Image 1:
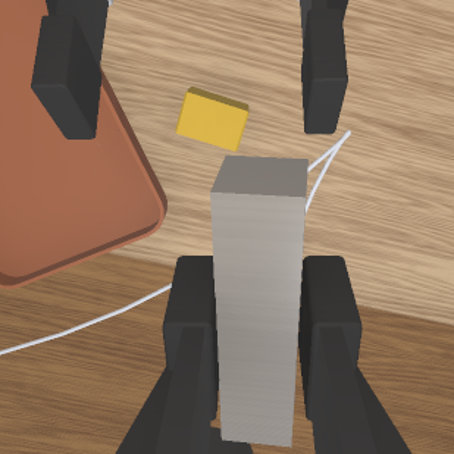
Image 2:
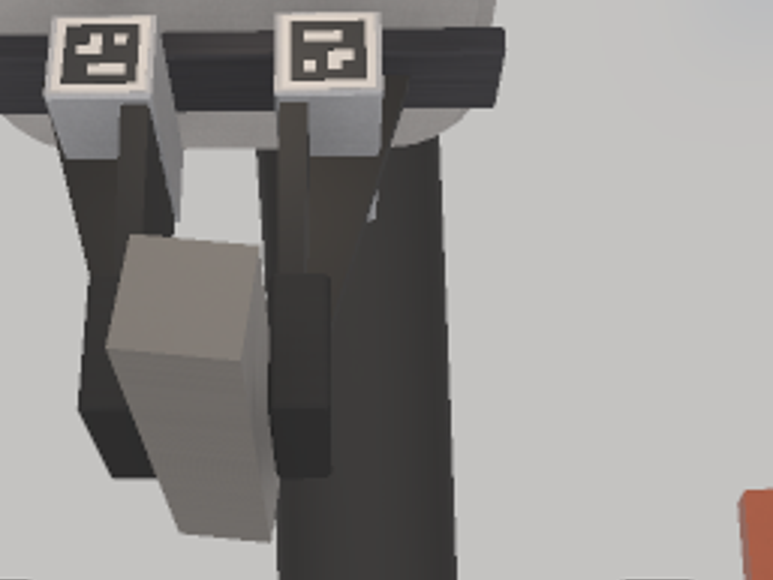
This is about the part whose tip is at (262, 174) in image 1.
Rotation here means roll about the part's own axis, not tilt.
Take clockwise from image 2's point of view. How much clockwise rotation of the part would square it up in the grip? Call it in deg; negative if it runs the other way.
-7
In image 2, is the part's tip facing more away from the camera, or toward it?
Toward
